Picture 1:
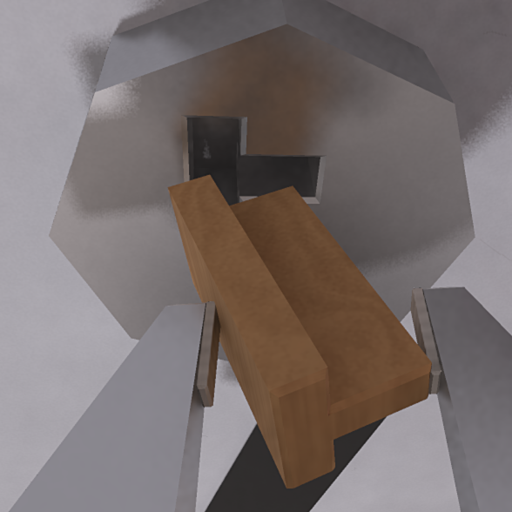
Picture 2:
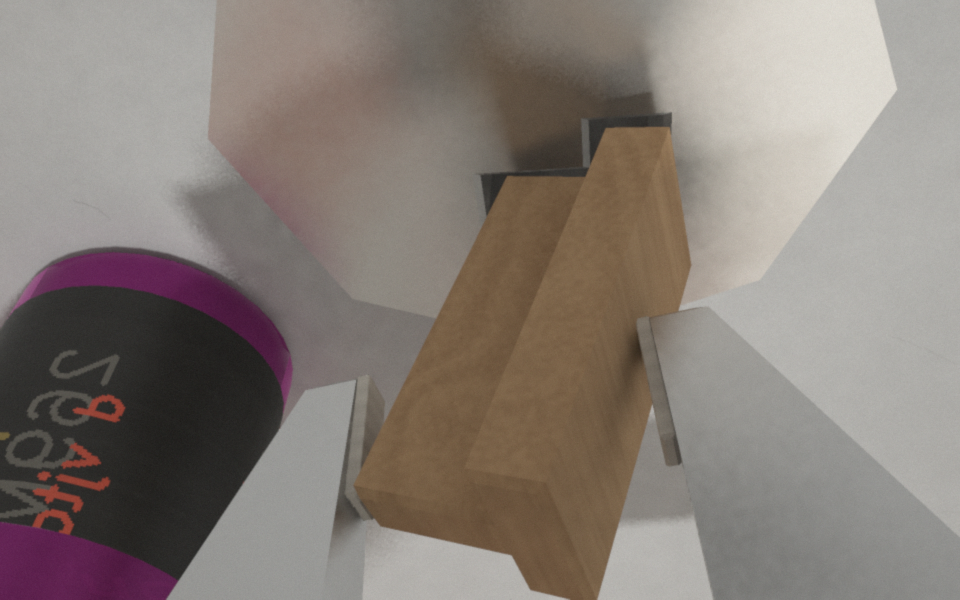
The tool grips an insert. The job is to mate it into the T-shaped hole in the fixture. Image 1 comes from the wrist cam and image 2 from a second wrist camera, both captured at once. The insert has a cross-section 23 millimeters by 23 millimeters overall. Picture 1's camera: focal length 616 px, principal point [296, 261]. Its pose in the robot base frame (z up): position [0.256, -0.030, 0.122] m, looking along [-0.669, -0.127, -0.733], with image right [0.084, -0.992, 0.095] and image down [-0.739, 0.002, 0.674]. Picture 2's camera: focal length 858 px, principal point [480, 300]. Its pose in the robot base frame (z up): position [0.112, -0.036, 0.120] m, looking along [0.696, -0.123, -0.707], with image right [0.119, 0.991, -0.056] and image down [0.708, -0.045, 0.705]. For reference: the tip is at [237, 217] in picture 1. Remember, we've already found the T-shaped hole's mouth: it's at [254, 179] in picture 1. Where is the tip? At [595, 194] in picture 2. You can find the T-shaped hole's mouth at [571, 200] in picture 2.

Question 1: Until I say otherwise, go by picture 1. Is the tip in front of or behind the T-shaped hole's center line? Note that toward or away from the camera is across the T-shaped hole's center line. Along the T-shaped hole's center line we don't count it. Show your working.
Picture 1: tip at [237, 217], T-shaped hole at [254, 179]
Picture 2: tip at [595, 194], T-shaped hole at [571, 200]
Let g be the gap along the axis, d the offset away from picture 1's camera, and s the offset to the right in picture 1
s ≈ -3.6 mm
In picture 1 it looks 6.9 mm out along the axis: 0.57 g + 0.82 d + 0.02 s = 6.9
In picture 2 it looks -0.6 mm out along the axis: 0.62 g - 0.78 d + 0.07 s = -0.6
Solving: g = 5.4 mm, d = 4.7 mm
Answer: Behind

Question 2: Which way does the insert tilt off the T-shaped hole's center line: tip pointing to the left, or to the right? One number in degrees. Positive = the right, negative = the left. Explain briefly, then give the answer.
Tip at [237, 217]
30 mm back along its center line: [300, 319]
If it were straight, that would be at [242, 336]
The difference has a component of 59.0 px to the right
At about 6.4 px/mm, that's 59.0 / 6.4 = 9.2 mm
Its rear end leans asin(9.2 / 30) = 18° that way, so its tip points to the left
Answer: -18

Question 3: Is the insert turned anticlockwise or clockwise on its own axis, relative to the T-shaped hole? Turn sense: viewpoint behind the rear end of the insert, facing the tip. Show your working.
Across its tip, its midline runs from [184, 234] to [288, 200]
Matched to the T-shaped hole, that would run from [183, 227] to [289, 207]
So it's rolled about 9° anticlockwise
Answer: Anticlockwise

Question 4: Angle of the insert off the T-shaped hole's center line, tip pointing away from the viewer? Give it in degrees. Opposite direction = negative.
+3

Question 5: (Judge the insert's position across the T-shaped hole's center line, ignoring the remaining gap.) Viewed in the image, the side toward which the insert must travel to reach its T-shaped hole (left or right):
Right

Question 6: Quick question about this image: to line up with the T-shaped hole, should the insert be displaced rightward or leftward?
It should be displaced rightward.
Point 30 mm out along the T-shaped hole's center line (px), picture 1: [263, 289]
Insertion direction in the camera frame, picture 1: [-0.10, -0.67, 0.73]
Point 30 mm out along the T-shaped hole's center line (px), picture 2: [576, 361]
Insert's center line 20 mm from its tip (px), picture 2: [551, 307]
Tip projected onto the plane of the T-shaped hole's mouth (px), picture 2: [594, 170]
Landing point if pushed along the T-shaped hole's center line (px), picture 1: [237, 200]

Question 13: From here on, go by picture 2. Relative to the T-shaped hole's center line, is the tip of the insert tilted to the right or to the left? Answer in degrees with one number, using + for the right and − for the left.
+18

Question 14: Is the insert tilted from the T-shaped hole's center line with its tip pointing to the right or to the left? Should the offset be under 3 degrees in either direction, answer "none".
Right
